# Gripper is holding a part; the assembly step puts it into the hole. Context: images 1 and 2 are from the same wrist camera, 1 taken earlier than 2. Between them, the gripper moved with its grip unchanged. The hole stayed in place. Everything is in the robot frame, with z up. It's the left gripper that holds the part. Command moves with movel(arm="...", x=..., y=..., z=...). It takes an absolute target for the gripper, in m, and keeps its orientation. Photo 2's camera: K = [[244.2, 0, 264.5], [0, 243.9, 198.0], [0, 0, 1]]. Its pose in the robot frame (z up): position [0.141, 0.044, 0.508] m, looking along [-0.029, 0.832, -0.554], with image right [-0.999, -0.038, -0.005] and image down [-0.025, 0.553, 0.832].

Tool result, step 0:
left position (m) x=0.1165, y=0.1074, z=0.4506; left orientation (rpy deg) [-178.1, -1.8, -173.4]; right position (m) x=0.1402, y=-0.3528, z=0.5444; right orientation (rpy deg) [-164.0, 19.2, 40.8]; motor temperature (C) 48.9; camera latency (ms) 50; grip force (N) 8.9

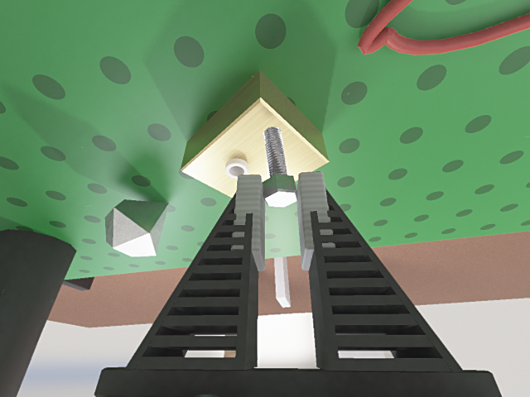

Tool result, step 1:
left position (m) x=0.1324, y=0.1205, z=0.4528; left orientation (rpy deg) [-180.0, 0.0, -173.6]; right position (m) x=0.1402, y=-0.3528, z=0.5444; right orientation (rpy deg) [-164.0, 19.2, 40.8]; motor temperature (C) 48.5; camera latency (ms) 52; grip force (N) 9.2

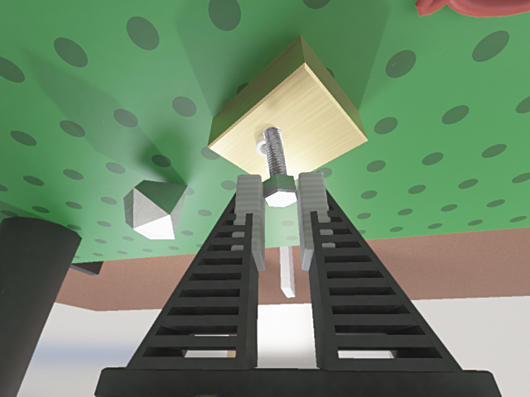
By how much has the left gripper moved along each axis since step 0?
x=0.0159, y=0.0131, z=0.0022
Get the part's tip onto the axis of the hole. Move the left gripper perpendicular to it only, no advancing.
movel(arm="left", x=0.1334, y=0.1375, z=0.4528)
